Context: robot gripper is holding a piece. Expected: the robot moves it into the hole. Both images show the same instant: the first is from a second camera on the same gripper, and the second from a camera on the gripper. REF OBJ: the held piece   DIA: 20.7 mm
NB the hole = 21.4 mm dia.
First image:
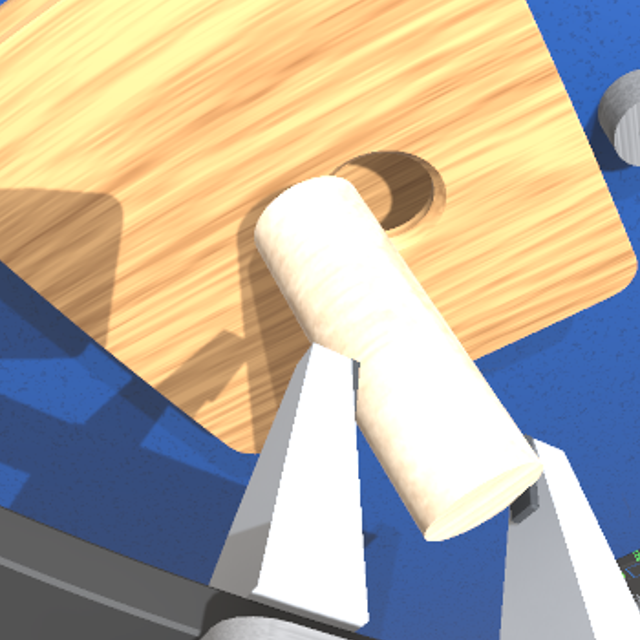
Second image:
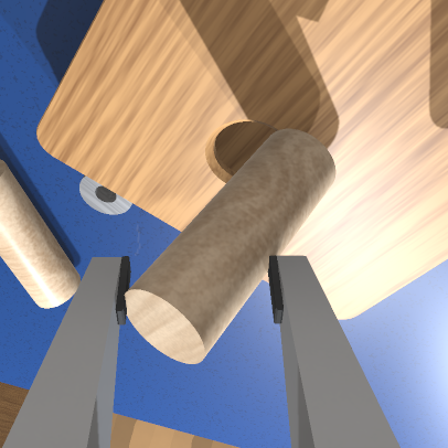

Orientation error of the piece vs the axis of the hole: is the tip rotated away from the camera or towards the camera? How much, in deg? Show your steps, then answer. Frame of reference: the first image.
If it were straight, the piece would be seen about 41° from end-on
It's seen about 54° from end-on
Its tail end leans 54 - 41 = 13° away from the camera, so its tip points towards the camera
So: 13° towards
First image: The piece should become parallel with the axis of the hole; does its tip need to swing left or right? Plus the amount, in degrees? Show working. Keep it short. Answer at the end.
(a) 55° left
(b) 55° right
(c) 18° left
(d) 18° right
Tip at (307, 219)
50 mm back along its center line: (448, 446)
If it were straight, that would be at (342, 450)
The difference has a component of 105.1 px right
At about 6.81 px/mm, that's 105.1 / 6.81 = 15.4 mm
Its tail end leans asin(15.4 / 50) = 18° that way, so its tip points left
So: d
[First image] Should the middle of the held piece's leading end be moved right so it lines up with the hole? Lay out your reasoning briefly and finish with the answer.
Tip at (307, 219), hole at (380, 205)
Gap along the axis ≈ 5.4 mm
Pushed straight in, it lands at (304, 200)
Its miss has a component of 74.1 px left
Scale that way ≈ 5.36 px/mm
Offset = 74.1 / 5.36 = 13.8 mm
So: yes
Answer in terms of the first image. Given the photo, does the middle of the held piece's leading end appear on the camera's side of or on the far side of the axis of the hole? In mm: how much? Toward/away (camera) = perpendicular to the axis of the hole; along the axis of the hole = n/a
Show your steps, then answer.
The first image: tip at (307, 219), hole at (380, 205)
The second image: tip at (299, 162), hole at (249, 157)
Let g be the gap along the axis, d the offset away from the first image's camera, and s the offset to the right in the first image
s ≈ -13.8 mm
In the first image it looks -0.7 mm out along the axis: 0.65 g + 0.76 d + 0.05 s = -0.7
In the second image it looks -1.8 mm out along the axis: 0.63 g - 0.54 d + 0.55 s = -1.8
Solving: g = 5.3 mm, d = -4.5 mm
So: 4.5 mm to the camera's side
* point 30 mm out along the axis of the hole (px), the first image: (409, 321)
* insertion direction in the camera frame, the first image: [-0.20, -0.71, 0.67]
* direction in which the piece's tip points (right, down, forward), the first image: [-0.50, -0.74, 0.46]
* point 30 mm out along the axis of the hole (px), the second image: (230, 233)
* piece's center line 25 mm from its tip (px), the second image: (251, 220)
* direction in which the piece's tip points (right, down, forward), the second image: [0.56, -0.58, 0.60]
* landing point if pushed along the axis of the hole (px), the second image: (301, 150)
